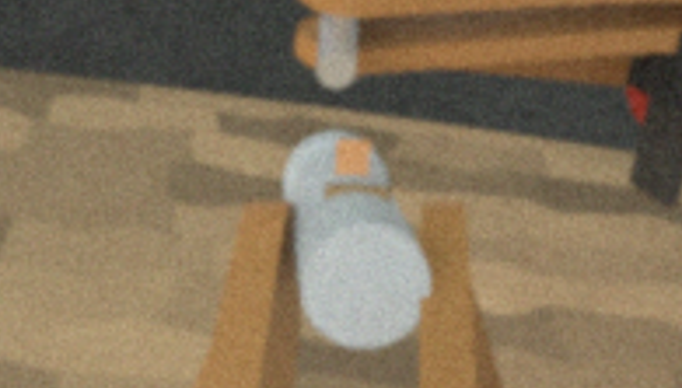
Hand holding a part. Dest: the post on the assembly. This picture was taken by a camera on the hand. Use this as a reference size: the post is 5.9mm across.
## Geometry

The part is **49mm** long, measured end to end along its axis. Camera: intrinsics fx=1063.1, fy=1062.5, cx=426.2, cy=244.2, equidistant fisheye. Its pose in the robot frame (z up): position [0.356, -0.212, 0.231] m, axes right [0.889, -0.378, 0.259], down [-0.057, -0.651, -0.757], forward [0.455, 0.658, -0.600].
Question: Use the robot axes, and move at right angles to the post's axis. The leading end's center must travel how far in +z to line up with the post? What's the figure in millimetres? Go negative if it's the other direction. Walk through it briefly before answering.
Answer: Move right ≈ -0.4 mm, along [0.92, -0.34, 0.18]
Move away from the camera ≈ -4.5 mm, along [0.12, -0.17, -0.98]
z: -0.4 × 0.18 + -4.5 × -0.98 = 4.3 mm
Final answer: 4.3
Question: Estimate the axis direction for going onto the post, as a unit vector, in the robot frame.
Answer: [0.36, 0.92, -0.12]
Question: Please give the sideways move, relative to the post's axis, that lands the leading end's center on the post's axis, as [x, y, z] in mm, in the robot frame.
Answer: [-0.9, 0.9, 4.3]
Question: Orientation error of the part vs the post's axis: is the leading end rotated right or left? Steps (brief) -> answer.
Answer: Leading end at (334, 180)
30 mm back along its center line: (350, 234)
If it were straight, that would be at (329, 318)
The difference has a component of 17.5 px right
At about 9.64 px/mm, that's 17.5 / 9.64 = 1.8 mm
Its tail end leans asin(1.8 / 30) = 3° that way, so its leading end points left
Final answer: left
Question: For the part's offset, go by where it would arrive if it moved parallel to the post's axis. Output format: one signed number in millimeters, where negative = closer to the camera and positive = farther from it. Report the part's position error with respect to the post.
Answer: 4.5
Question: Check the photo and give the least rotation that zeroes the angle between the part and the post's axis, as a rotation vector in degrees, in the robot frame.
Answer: [17, -7, 0]
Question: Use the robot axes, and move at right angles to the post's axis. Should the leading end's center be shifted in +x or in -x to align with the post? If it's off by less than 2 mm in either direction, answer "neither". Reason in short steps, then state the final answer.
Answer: Move right ≈ -0.4 mm, along [0.92, -0.34, 0.18]
Move away from the camera ≈ -4.5 mm, along [0.12, -0.17, -0.98]
x: -0.4 × 0.92 + -4.5 × 0.12 = -0.9 mm
Final answer: neither
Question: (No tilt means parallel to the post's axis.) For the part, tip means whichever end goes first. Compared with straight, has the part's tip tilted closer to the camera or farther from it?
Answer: Farther from the camera.
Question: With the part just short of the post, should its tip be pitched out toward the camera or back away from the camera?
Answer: Out toward the camera
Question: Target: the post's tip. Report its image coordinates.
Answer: (336, 70)
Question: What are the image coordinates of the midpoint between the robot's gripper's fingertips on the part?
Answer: (359, 230)
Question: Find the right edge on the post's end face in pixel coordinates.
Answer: (355, 71)
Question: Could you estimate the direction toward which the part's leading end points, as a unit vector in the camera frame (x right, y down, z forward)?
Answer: [-0.14, -0.24, 0.96]
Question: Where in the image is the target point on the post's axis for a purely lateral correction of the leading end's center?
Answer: (332, 149)
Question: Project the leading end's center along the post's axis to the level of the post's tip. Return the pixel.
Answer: (337, 97)
